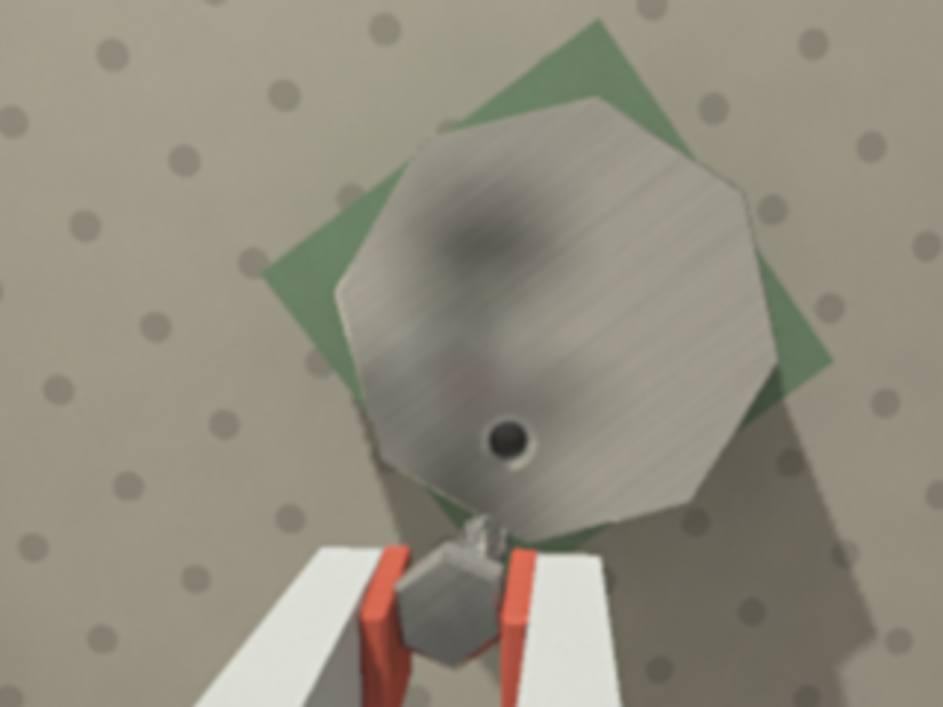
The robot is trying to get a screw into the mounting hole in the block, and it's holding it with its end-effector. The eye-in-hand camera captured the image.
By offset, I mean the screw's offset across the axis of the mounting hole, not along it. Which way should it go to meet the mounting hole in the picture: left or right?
Right
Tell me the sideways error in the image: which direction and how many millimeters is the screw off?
Left, 4 mm
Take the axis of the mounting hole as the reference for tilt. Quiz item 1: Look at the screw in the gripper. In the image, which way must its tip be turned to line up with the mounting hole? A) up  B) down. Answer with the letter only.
A
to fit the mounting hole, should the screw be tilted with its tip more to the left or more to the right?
left
